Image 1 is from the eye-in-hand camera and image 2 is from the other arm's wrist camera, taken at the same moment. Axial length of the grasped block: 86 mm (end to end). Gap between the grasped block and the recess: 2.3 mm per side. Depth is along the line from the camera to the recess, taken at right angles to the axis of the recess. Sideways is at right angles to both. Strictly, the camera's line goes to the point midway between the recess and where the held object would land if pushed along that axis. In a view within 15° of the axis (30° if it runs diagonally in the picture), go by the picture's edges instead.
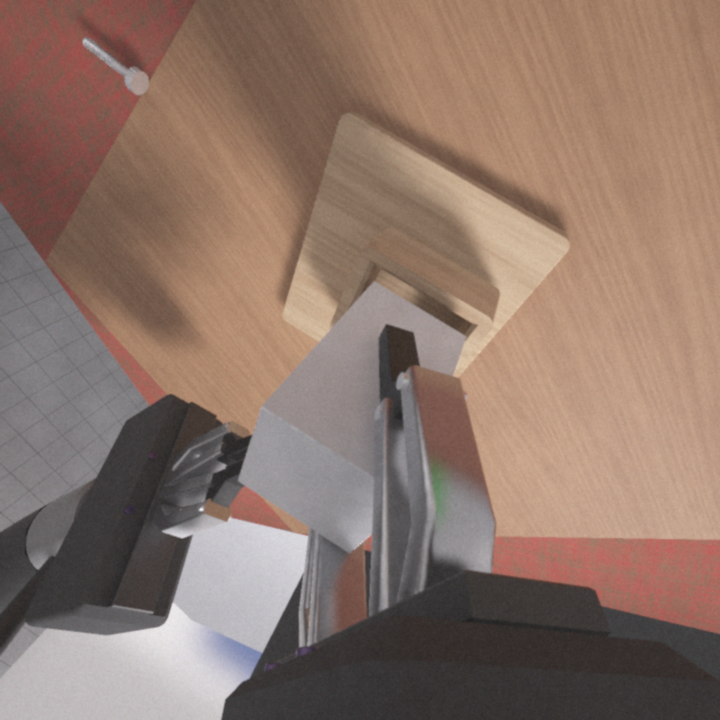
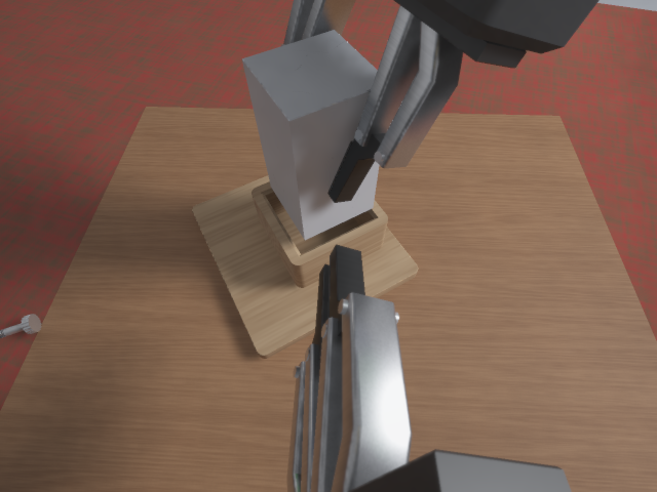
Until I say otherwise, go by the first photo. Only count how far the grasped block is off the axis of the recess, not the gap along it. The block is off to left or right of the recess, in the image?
Right
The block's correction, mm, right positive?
-2.3 mm
